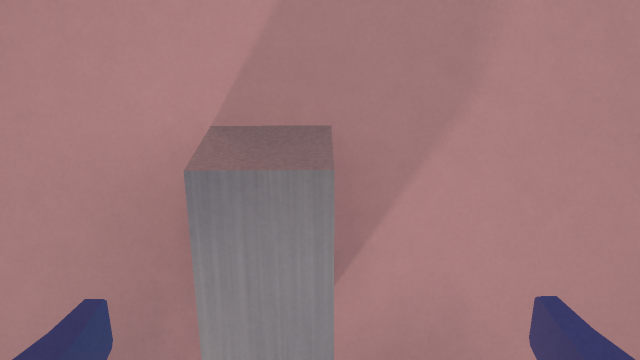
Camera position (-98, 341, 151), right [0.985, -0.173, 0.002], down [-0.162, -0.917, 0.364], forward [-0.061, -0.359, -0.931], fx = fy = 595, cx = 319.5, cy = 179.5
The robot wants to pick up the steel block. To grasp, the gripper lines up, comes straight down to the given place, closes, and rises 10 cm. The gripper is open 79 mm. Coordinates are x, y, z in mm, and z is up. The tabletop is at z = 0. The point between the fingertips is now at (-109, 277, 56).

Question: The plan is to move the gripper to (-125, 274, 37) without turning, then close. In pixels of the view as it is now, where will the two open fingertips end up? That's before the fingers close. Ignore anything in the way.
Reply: (74, 293) and (432, 290)

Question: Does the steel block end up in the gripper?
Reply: No.
